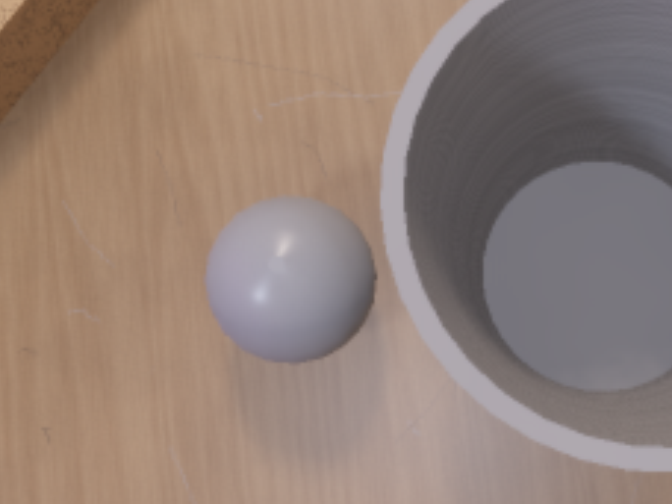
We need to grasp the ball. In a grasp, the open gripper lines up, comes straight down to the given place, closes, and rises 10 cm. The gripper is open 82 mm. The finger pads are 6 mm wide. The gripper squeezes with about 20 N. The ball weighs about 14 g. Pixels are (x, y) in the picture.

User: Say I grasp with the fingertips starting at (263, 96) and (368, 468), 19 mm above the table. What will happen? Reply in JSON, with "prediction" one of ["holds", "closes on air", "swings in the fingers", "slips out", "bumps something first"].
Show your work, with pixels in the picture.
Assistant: Way in: clear.
The fingers overlap it by 16 mm from their tips.
Width at the pads: 33 mm
Once gripped, the pads press on it about 15° from head-on.
Weight: about 14 g
Center of mass: (292, 279), 5 mm horizontally from the middle of where it's gripped
The pads can hold that.
Answer: {"prediction": "holds"}
